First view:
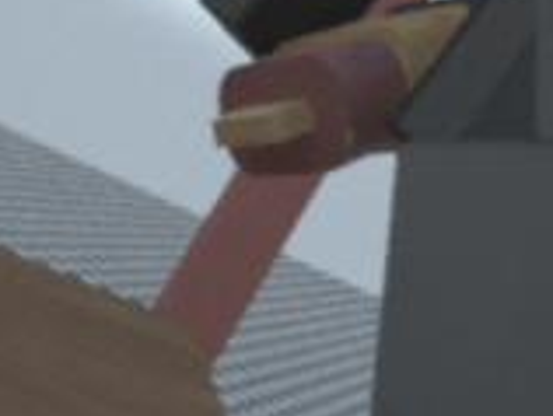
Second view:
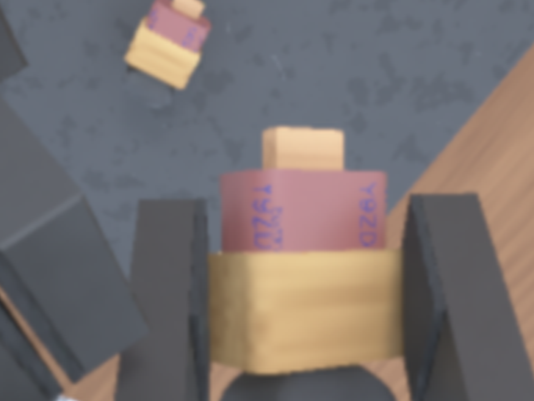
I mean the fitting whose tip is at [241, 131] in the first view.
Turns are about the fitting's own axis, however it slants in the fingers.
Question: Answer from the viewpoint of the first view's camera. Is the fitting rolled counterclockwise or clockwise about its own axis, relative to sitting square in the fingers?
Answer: counterclockwise
